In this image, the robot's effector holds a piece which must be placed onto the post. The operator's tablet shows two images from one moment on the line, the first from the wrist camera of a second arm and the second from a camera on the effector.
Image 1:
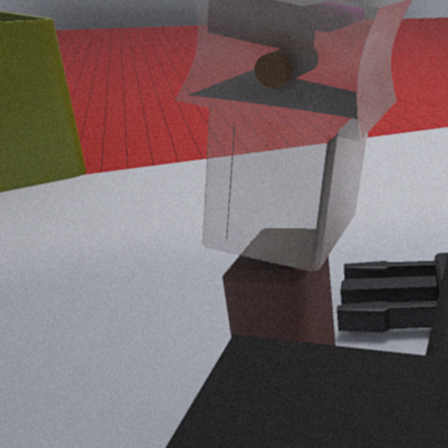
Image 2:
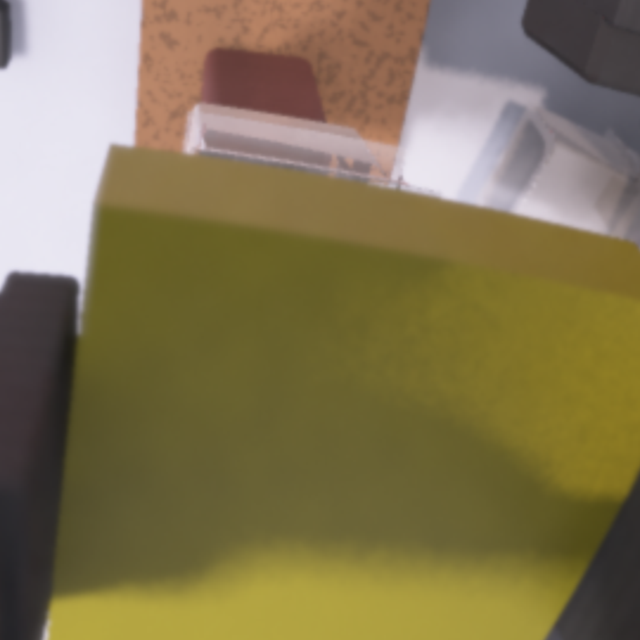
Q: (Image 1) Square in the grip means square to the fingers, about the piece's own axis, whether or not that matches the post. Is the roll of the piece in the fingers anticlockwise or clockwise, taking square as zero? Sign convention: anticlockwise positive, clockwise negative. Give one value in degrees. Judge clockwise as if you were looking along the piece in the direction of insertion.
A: -3
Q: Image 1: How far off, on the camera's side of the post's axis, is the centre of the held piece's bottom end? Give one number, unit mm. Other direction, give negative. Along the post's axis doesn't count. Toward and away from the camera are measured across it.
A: 1
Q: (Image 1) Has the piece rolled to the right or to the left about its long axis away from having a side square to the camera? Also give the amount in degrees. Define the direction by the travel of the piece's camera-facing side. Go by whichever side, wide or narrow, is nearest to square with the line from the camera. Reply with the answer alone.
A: 16° left
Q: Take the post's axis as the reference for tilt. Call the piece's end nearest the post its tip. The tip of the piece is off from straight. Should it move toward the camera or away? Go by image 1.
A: toward
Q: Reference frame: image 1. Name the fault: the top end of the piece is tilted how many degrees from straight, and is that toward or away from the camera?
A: 4 degrees toward the camera
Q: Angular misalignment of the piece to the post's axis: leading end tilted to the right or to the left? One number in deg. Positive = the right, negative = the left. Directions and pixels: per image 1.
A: -11
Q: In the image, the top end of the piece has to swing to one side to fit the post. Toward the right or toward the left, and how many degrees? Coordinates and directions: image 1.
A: Toward the left, 11°
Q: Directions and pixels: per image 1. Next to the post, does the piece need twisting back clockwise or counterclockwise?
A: counterclockwise
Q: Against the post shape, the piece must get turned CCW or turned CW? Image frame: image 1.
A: CCW
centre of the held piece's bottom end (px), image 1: (286, 228)
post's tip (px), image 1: (277, 247)
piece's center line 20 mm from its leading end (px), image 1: (298, 113)
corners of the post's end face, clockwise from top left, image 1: (263, 227), (319, 228), (293, 270), (228, 269)
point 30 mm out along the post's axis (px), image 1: (257, 67)
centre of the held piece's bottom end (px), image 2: (268, 169)
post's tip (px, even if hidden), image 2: (266, 169)
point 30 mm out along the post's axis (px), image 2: (276, 277)
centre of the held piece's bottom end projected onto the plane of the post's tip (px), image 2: (267, 159)
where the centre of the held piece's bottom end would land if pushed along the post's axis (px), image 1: (288, 247)
